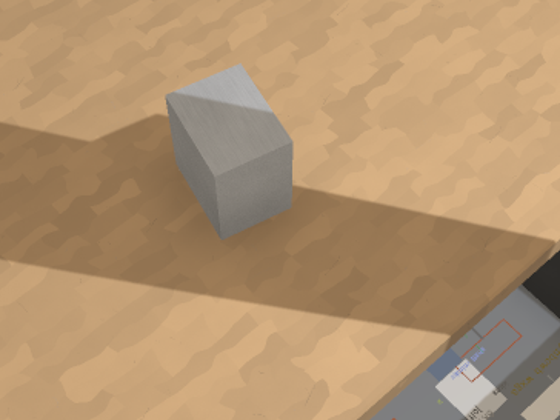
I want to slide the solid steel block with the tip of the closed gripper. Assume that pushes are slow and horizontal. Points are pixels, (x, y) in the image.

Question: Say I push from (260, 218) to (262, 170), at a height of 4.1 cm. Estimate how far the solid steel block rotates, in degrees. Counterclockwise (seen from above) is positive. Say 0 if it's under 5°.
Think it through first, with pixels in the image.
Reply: In the image, it goes mostly up.
The center of mass is at (230, 153).
The push's line passes right of the center of mass.
Pushing up, right of the center of mass, turns it counterclockwise.
Answer: 11
